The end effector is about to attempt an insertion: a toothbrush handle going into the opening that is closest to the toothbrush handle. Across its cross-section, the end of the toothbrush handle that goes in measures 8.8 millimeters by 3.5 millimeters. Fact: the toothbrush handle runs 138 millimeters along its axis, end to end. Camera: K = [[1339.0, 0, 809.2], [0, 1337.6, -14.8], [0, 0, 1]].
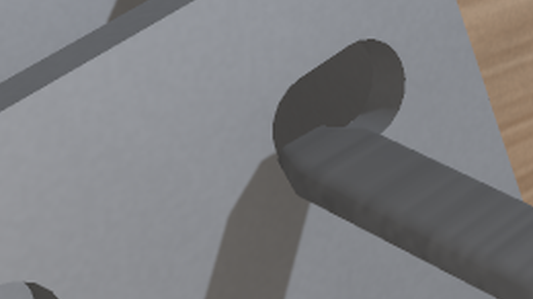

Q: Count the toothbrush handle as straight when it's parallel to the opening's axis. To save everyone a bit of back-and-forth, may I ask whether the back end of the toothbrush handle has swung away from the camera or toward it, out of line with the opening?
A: Away

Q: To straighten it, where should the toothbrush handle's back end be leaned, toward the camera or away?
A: It should be leaned toward the camera.

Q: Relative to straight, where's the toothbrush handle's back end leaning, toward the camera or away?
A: It's leaning away from the camera.

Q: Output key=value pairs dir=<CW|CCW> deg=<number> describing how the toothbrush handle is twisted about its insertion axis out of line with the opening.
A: dir=CW deg=6.5

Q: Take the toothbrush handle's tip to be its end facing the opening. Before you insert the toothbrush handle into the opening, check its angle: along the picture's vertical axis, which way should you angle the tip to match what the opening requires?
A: Down

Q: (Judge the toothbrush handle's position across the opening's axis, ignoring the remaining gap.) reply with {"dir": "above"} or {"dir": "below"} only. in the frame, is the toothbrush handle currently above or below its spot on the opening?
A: {"dir": "below"}

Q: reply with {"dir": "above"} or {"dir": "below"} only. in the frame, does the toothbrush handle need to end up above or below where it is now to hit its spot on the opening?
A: {"dir": "above"}

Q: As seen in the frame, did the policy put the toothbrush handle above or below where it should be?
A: Below

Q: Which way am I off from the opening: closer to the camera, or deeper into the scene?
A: Closer to the camera.

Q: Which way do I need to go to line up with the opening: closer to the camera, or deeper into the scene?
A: Deeper into the scene.
